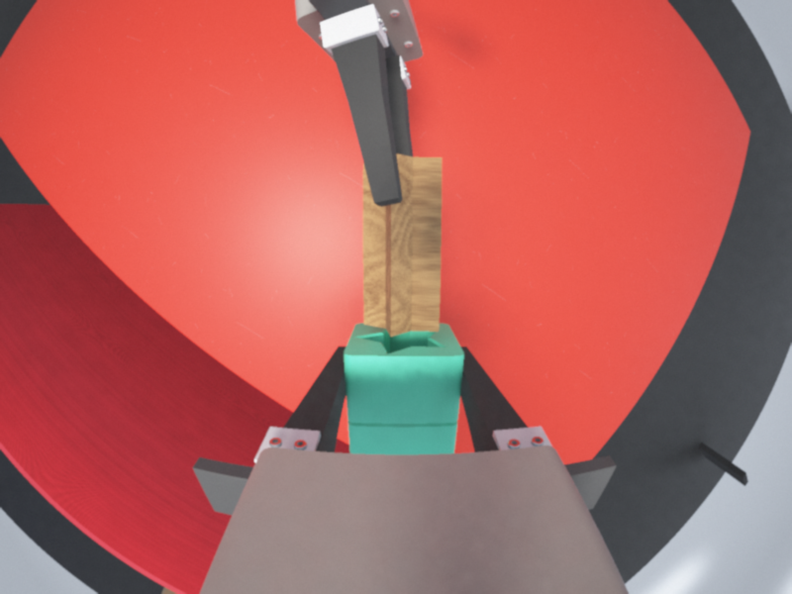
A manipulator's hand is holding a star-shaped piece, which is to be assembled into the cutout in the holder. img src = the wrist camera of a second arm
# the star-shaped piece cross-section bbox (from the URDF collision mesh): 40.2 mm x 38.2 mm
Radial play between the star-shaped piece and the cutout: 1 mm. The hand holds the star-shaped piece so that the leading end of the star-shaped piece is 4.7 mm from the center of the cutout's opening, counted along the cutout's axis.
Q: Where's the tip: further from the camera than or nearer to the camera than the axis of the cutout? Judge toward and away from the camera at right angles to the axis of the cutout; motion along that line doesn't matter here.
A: Further
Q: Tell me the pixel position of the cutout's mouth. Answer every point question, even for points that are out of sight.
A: (403, 337)
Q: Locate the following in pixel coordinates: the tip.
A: (403, 324)
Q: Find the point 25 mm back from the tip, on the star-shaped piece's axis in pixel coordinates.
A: (404, 277)
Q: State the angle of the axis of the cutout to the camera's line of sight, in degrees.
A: 71
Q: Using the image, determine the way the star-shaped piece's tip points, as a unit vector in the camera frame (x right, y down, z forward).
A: [0.00, 0.98, 0.20]
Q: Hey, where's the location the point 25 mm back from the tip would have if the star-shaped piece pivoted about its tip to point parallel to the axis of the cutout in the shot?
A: (404, 277)
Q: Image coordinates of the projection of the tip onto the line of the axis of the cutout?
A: (403, 328)
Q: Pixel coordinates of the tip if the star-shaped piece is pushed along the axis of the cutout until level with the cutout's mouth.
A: (403, 333)
